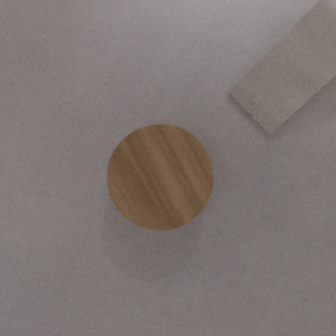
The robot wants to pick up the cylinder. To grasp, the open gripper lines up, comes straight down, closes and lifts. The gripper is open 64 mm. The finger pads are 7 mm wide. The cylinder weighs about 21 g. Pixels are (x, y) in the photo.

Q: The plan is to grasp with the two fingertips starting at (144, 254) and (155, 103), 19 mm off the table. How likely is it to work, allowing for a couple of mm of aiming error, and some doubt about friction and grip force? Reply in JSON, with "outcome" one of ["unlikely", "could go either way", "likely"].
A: {"outcome": "likely"}
